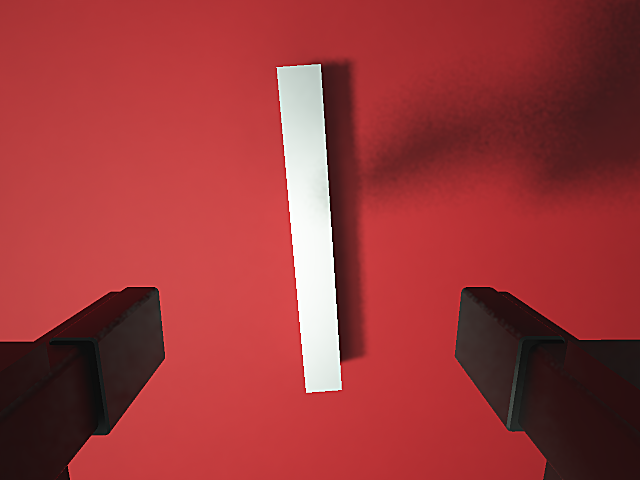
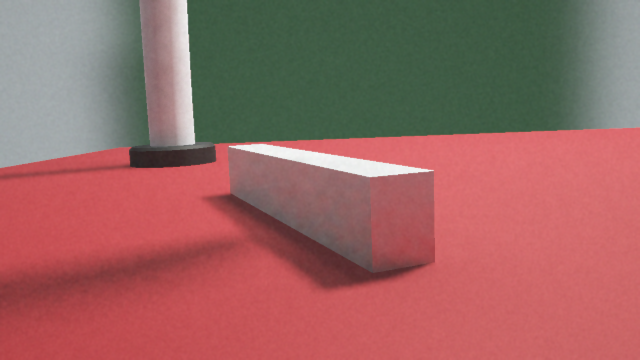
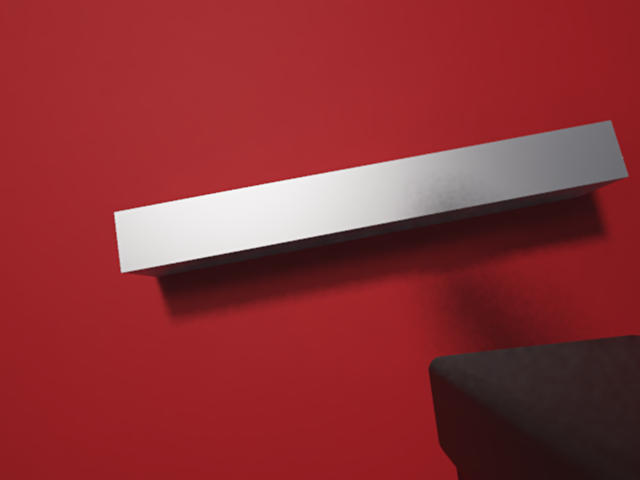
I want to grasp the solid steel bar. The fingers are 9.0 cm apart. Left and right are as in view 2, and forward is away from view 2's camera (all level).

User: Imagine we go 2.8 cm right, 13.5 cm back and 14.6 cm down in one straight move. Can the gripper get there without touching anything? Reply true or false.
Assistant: false
